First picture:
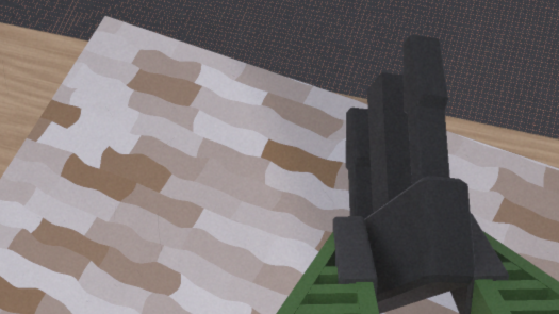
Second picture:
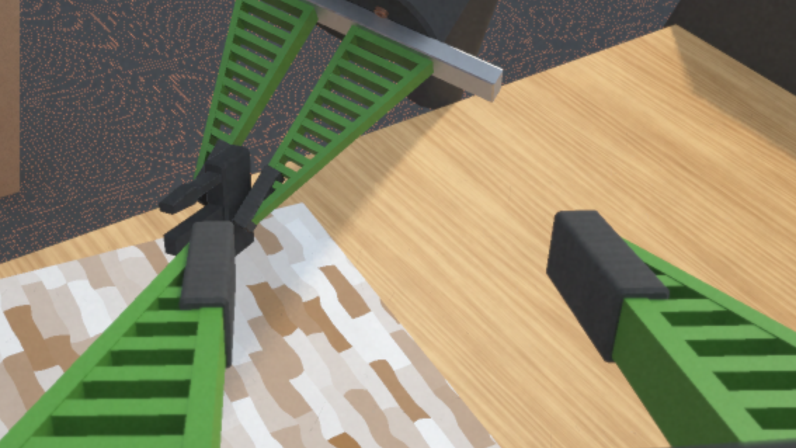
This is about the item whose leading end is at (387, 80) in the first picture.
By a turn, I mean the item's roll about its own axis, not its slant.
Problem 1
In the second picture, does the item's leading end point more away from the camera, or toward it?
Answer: toward
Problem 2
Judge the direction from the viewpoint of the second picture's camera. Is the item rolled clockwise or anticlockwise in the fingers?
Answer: anticlockwise
